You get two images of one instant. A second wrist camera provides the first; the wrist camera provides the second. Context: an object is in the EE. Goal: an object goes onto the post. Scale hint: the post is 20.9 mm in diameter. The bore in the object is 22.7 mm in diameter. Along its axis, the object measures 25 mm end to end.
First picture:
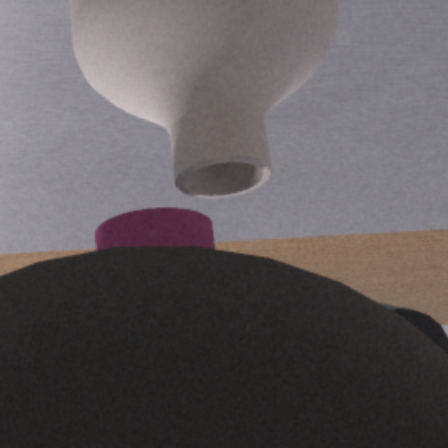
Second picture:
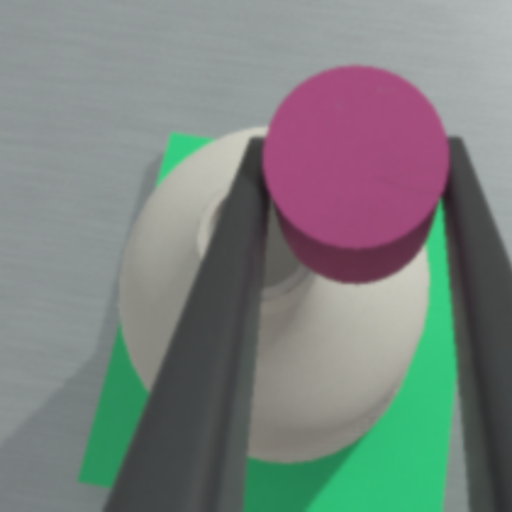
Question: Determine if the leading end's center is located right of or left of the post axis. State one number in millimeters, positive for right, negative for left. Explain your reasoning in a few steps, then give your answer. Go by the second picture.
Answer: Leading end at (355, 201), post at (258, 234)
Gap along the axis ≈ 8.4 mm
Pushed straight on, it lands at (355, 214)
Its miss has a component of 96.6 px right
Scale that way ≈ 6.02 px/mm
Offset = 96.6 / 6.02 = 16.0 mm
Answer: +16.0
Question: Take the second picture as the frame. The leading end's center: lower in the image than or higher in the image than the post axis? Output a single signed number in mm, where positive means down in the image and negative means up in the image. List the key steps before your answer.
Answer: Leading end at (355, 201), post at (258, 234)
Gap along the axis ≈ 8.4 mm
Pushed straight on, it lands at (355, 214)
Its miss has a component of 19.8 px up in the image
Scale that way ≈ 6.16 px/mm
Offset = 19.8 / 6.16 = 3.2 mm
Answer: -3.2
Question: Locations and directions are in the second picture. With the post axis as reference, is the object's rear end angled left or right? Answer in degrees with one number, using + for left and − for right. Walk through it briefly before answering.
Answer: Leading end at (355, 201)
20 mm back along its center line: (355, 163)
If it were straight, that would be at (355, 163)
The difference has a component of 0.0 px left
At about 7.06 px/mm, that's 0.0 / 7.06 = 0.0 mm
Its rear end leans asin(0.0 / 20) = 0° that way
Answer: 0
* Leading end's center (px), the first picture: (153, 229)
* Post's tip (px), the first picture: (223, 179)
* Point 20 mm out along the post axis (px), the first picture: (235, 268)
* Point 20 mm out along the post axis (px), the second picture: (247, 202)
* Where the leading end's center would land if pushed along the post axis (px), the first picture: (150, 193)
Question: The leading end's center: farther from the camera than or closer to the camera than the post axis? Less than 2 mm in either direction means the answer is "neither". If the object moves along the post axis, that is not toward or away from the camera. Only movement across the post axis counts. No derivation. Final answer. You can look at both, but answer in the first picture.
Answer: Farther
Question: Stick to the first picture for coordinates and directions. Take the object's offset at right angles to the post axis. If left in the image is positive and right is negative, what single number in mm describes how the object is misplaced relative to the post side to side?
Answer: +16.1 mm
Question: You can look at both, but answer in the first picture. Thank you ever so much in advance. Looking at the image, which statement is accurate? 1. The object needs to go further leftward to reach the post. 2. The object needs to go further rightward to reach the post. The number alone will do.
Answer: 2
